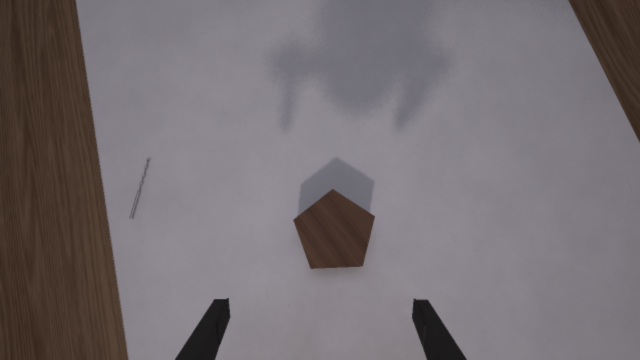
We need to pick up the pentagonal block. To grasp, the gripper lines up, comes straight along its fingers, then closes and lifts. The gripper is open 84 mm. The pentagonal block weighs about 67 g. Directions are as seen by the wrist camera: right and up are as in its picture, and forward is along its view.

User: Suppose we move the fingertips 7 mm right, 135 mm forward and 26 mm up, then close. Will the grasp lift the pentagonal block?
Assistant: Yes

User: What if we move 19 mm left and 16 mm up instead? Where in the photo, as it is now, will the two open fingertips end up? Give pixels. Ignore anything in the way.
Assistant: (188, 271) and (371, 272)

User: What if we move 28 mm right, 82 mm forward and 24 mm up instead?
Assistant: (300, 230) and (421, 231)

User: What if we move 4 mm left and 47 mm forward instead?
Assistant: (243, 279) and (385, 279)

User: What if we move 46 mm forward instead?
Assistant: (249, 279) and (392, 280)
